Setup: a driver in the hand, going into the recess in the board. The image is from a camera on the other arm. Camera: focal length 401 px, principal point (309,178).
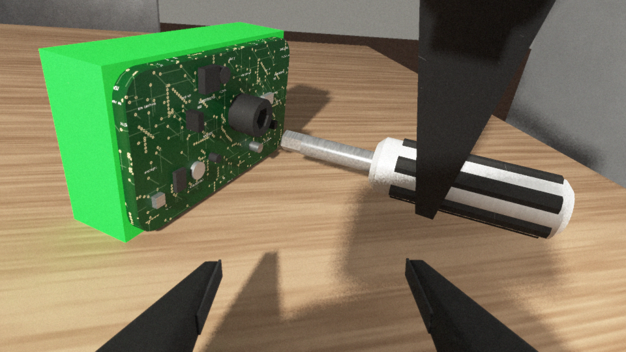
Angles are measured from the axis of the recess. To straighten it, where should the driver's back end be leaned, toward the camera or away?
It should be leaned toward the camera.
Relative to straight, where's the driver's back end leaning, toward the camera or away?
It's leaning away from the camera.
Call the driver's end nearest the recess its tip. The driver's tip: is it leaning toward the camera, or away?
toward
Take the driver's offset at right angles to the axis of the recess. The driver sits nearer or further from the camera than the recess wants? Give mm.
Further, 13 mm.
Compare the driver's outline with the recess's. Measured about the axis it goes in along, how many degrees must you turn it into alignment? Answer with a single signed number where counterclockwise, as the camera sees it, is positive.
-18 degrees
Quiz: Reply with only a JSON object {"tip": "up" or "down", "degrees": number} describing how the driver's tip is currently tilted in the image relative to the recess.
{"tip": "down", "degrees": 2}
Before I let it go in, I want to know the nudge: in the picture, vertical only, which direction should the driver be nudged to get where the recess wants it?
Up
